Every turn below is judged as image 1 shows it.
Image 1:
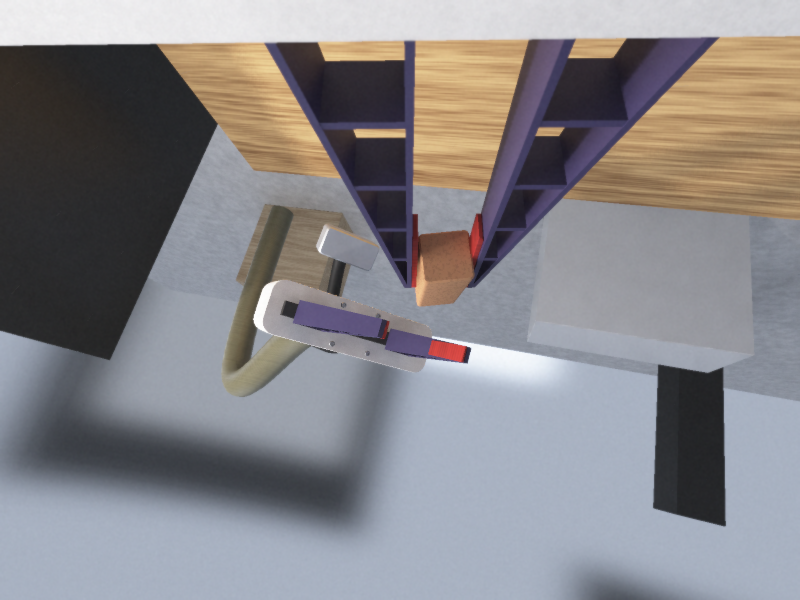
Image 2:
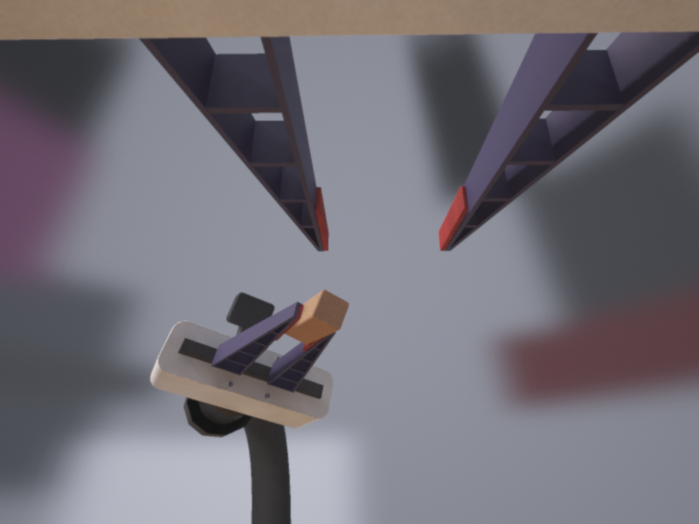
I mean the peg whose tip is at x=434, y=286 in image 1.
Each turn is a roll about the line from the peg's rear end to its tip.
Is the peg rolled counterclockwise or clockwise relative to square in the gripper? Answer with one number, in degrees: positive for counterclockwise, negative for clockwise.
+6
